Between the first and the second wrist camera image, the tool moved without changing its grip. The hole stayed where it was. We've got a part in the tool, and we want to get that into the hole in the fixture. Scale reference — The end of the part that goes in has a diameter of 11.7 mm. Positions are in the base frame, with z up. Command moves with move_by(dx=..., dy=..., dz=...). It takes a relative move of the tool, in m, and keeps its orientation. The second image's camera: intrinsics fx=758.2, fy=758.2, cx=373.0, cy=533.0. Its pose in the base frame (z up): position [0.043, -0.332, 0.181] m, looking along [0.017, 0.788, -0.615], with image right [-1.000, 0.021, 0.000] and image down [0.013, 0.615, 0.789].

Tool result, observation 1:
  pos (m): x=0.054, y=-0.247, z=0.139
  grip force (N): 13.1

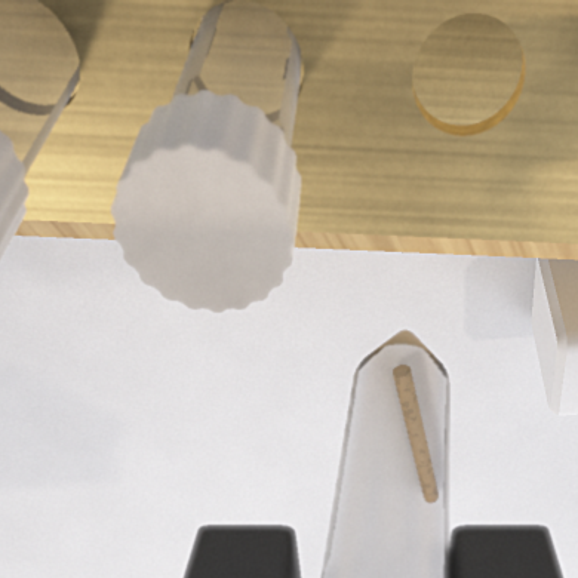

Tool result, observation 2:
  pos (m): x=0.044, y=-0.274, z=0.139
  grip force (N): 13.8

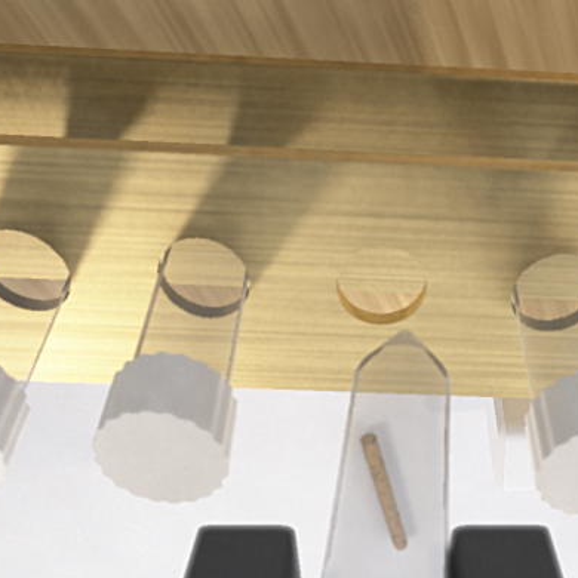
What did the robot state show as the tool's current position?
x=0.044, y=-0.274, z=0.139
